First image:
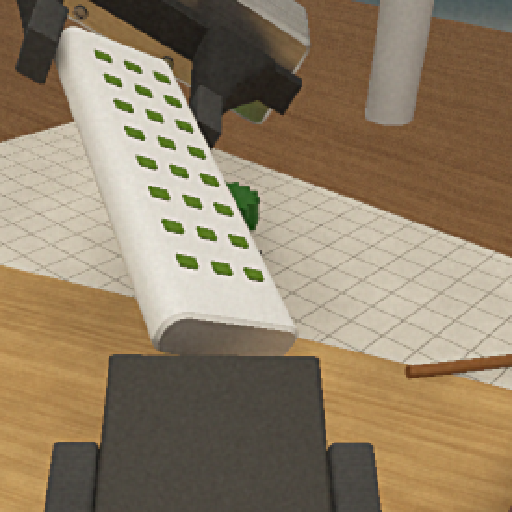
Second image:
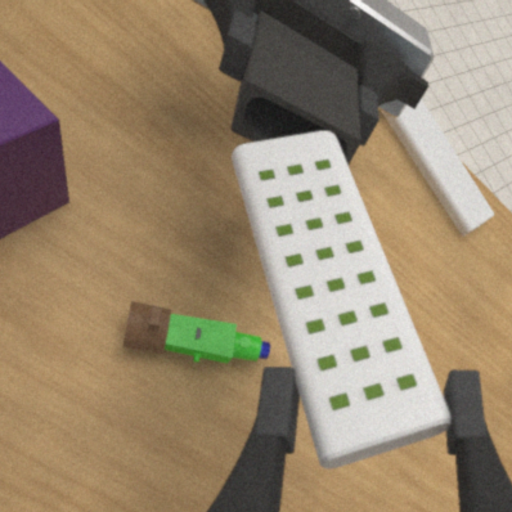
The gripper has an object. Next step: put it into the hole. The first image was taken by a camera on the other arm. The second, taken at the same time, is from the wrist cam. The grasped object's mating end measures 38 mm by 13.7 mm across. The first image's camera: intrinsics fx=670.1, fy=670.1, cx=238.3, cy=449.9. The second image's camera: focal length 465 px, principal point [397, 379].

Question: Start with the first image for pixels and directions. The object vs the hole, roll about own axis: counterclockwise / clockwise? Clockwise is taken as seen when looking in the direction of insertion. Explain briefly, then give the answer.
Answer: Across its tip, its midline runs from [162, 334] to [289, 349]
Matched to the hole, that would run from [155, 361] to [301, 324]
So it's rolled about 29° counterclockwise
Answer: Counterclockwise
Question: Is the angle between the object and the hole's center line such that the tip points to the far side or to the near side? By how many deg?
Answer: 0°
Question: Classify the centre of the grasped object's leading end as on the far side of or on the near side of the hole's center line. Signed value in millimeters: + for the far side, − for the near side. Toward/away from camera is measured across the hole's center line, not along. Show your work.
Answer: The first image: tip at [230, 342], hole at [214, 383]
The second image: tip at [285, 152], hole at [297, 136]
Let g be the gap along the axis, d the offset away from the first image's camera, and s the offset to the right in the first image
s ≈ 3.5 mm
In the first image it looks 9.5 mm out along the axis: 0.82 g - 0.58 d + 0.01 s = 9.5
In the second image it looks 5.9 mm out along the axis: 0.51 g + 0.82 d - 0.27 s = 5.9
Solving: g = 12.1 mm, d = 0.8 mm
Answer: 0.8
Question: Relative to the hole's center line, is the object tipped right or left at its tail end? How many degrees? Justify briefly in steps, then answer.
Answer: Tip at [230, 342]
50 mm back along its center line: [170, 201]
If it were straight, that would be at [228, 195]
The difference has a component of 57.7 px left
At about 3.73 px/mm, that's 57.7 / 3.73 = 15.5 mm
Its tail end leans asin(15.5 / 50) = 18° that way, so its tip points right
Answer: Left, 18°
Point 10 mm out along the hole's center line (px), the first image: [215, 347]
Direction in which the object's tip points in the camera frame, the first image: [0.32, 0.83, -0.46]
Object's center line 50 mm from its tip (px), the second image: [323, 260]
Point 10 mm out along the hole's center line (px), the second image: [296, 151]
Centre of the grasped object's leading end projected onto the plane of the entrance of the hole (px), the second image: [287, 133]
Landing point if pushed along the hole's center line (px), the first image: [230, 385]
